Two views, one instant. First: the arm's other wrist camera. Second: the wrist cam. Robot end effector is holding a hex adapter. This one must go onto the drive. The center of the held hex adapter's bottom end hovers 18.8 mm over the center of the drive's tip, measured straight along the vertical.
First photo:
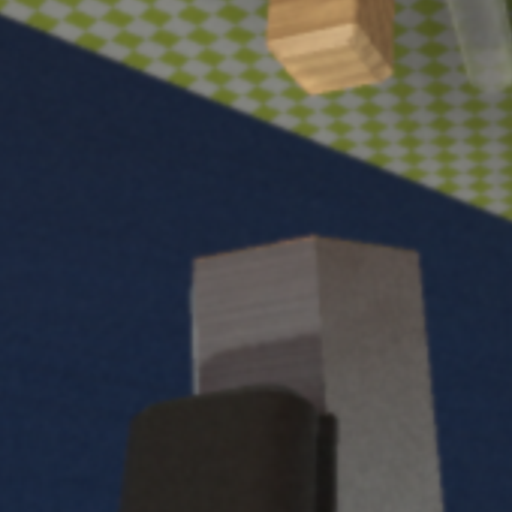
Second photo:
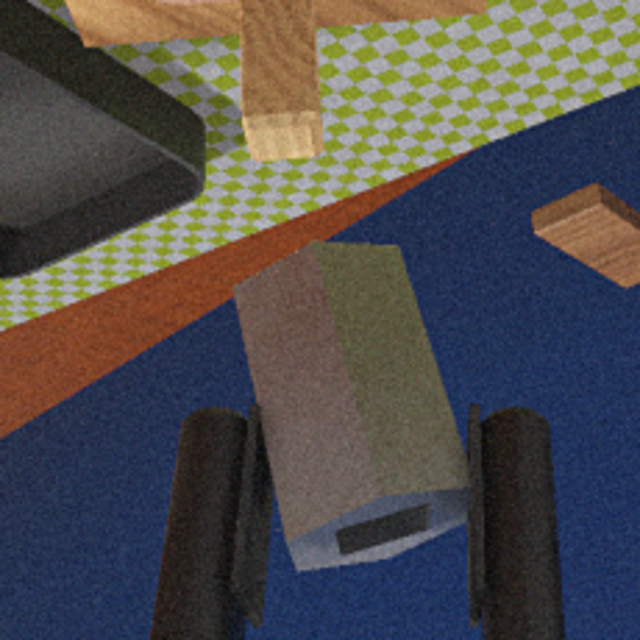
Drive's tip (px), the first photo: (329, 70)
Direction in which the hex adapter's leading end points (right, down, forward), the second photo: [-0.28, -0.78, 0.55]

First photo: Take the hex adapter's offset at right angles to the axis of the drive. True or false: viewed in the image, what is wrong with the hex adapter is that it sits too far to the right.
False
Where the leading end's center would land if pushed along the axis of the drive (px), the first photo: (311, 93)
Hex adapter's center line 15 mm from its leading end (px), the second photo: (350, 402)
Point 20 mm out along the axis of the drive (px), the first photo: (320, 264)

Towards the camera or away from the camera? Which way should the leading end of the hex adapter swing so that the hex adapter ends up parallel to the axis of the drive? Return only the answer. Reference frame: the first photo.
Away

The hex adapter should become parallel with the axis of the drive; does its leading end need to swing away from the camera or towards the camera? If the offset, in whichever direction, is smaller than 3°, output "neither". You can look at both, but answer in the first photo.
Away
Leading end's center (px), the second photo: (320, 287)
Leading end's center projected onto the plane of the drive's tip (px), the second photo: (312, 156)
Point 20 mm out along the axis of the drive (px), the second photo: (289, 286)
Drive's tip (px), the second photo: (284, 143)

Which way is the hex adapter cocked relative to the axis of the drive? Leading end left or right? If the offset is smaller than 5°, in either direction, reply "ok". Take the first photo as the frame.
Left

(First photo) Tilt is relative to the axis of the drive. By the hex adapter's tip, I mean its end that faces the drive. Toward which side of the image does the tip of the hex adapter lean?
Left
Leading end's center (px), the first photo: (301, 271)

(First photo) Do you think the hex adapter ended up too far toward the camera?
No

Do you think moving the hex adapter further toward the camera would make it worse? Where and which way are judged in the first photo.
No
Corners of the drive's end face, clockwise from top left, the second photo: (248, 128), (312, 123), (318, 158), (257, 163)
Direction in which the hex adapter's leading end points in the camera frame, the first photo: [-0.08, -0.93, 0.35]
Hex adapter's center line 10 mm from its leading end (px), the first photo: (308, 381)

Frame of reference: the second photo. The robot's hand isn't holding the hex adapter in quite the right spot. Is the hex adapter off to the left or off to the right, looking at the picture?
It's off to the right.

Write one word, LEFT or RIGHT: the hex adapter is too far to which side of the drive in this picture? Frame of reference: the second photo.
RIGHT
